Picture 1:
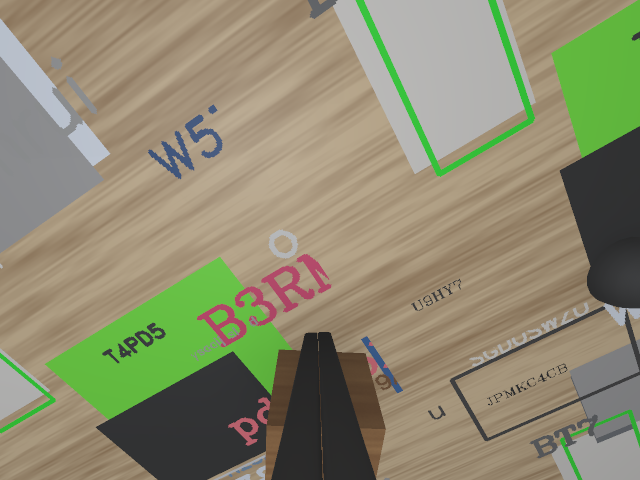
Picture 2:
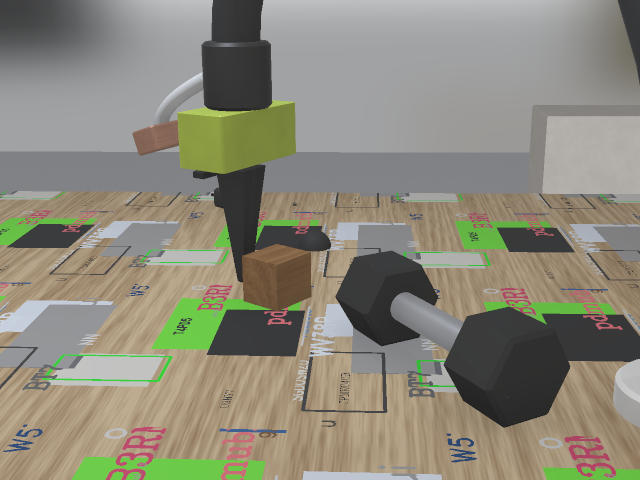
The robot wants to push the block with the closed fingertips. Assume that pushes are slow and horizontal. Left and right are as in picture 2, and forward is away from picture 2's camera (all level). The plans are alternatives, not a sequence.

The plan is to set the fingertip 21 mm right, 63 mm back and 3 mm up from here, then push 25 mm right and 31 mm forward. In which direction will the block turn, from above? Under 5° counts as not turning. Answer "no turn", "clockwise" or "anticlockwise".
anticlockwise

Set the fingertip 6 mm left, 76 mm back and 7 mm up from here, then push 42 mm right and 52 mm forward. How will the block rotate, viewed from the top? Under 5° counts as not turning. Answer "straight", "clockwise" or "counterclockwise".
counterclockwise

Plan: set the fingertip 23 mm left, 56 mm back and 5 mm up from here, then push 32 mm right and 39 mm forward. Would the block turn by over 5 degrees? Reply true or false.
true

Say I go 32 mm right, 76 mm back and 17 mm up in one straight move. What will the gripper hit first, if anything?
The block

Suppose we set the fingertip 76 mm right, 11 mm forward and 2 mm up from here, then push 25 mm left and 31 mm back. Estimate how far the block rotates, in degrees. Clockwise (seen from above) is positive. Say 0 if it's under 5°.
19

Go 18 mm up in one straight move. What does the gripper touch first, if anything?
Nothing

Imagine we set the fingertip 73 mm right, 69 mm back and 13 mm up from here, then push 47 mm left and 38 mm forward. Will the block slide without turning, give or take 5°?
No.

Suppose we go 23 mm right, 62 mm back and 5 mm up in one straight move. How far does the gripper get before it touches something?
About 10 mm

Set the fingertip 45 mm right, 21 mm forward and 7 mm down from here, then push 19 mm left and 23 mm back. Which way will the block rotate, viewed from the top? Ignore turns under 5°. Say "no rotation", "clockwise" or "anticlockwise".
anticlockwise

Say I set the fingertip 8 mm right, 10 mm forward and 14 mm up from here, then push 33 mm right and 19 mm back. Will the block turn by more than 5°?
Yes.

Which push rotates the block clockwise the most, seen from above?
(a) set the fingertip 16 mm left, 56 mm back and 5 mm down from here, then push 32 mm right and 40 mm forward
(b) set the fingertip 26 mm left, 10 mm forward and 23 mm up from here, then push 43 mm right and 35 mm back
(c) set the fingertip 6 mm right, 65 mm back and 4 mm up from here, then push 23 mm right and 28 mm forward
(a)

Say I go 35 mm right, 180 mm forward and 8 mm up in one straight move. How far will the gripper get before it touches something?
All the way

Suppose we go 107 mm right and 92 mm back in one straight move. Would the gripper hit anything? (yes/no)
yes
